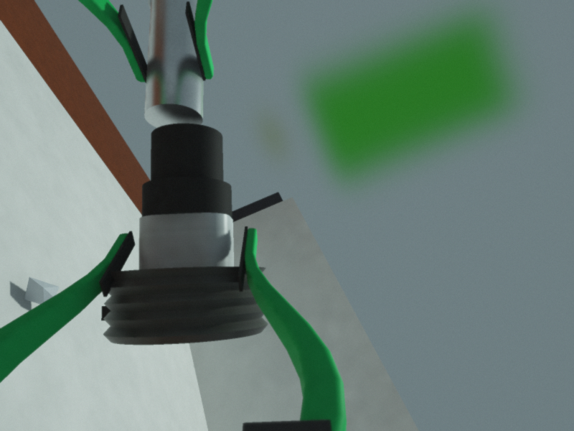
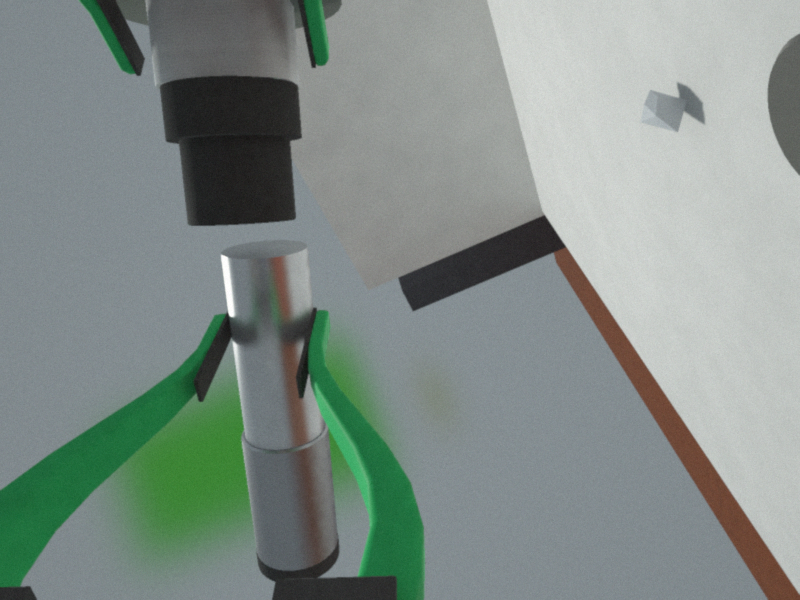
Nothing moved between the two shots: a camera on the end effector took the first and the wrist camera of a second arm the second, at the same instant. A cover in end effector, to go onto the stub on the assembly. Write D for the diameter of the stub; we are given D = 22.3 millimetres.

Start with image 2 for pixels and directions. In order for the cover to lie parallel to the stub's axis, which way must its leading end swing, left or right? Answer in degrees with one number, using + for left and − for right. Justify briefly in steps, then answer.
Leading end at (243, 222)
50 mm back along its center line: (224, 17)
If it were straight, that would be at (217, 11)
The difference has a component of 5.9 px right
At about 4.29 px/mm, that's 5.9 / 4.29 = 1.4 mm
Its back end leans asin(1.4 / 50) = 2° that way, so its leading end points left
Answer: -2

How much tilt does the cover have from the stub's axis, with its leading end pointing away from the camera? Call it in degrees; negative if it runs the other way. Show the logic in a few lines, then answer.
If it were straight, the cover would be seen about 81° from end-on
It's seen about 88° from end-on
Its back end leans 88 - 81 = 7° away from the camera, so its leading end points toward the camera
Answer: -7

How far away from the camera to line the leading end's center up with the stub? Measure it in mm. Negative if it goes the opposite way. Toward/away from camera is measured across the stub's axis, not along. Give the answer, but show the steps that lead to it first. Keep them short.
Image 2: leading end at (243, 222), stub at (264, 249)
Image 1: leading end at (187, 135), stub at (174, 118)
Let g be the gap along the axis, d the offset away from image 2's camera, and s the offset to the right in image 2
s ≈ -4.7 mm
In image 2 it looks 7.5 mm out along the axis: 0.98 g + 0.2 d = 7.5
In image 1 it looks 5.3 mm across the axis (right is positive): 0.51 d - 0.86 s = 5.3
Solving: g = 7.1 mm, d = 2.5 mm
Answer: -2.5

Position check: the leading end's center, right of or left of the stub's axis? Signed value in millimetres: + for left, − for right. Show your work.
Leading end at (243, 222), stub at (264, 249)
Gap along the axis ≈ 7.1 mm
Pushed straight on, it lands at (246, 248)
Its miss has a component of 18.2 px left
Scale that way ≈ 3.9 px/mm
Offset = 18.2 / 3.9 = 4.7 mm
Answer: 4.7
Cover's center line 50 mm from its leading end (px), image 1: (188, 263)
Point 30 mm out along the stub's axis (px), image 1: (171, 190)
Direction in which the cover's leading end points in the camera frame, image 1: [-0.04, -0.99, 0.16]
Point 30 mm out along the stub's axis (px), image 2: (251, 130)
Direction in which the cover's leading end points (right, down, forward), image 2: [0.05, 0.98, 0.18]
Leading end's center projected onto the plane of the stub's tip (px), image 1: (187, 119)
